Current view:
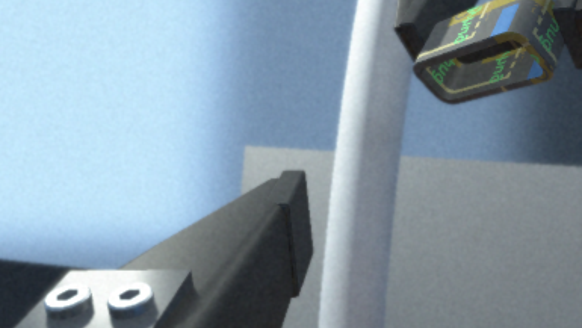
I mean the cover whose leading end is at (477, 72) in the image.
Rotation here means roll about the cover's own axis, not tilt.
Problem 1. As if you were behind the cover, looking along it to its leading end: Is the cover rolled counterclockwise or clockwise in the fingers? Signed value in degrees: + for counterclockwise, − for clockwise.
-16
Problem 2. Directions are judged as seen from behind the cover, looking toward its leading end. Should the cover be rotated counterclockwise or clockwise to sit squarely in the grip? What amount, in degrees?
Counterclockwise, 16°
